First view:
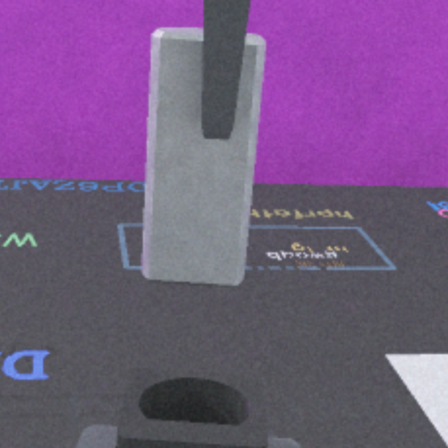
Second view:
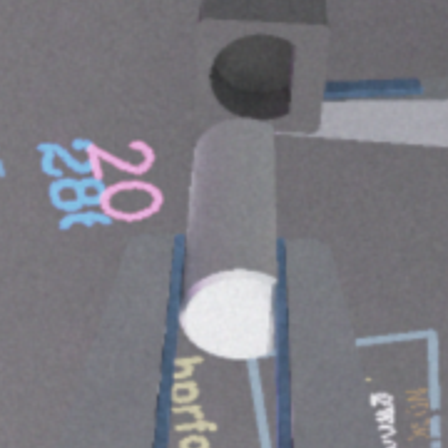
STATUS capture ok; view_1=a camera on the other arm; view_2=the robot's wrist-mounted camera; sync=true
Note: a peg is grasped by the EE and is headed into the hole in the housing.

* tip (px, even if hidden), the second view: [243, 156]
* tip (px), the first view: [192, 276]
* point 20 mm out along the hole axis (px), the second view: [261, 147]
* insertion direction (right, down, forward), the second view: [-0.01, -0.53, 0.85]
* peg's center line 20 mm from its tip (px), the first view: [201, 143]
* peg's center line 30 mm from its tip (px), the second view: [240, 293]
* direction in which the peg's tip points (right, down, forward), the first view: [-0.07, 0.92, 0.39]
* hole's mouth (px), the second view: [260, 78]
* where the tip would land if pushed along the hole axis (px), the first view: [184, 395]
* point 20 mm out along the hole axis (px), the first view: [203, 285]
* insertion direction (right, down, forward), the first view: [-0.07, 0.92, 0.39]
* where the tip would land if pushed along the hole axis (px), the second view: [244, 86]
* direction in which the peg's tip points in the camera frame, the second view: [-0.01, -0.53, 0.85]
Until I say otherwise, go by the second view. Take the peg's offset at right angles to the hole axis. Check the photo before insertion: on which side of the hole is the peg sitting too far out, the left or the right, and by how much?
The left, 2.7 mm
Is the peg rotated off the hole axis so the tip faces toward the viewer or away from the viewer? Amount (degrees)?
0°
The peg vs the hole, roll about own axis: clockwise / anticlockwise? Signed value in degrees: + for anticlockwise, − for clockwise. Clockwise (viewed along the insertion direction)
1
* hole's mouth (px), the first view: [194, 404]
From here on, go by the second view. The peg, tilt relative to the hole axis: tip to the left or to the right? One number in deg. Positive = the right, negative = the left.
0
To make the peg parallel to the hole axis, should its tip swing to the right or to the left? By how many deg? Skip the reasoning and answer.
0°
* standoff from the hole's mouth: 20.3 mm
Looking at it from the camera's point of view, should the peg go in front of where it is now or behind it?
front
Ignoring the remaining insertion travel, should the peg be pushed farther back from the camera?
No.
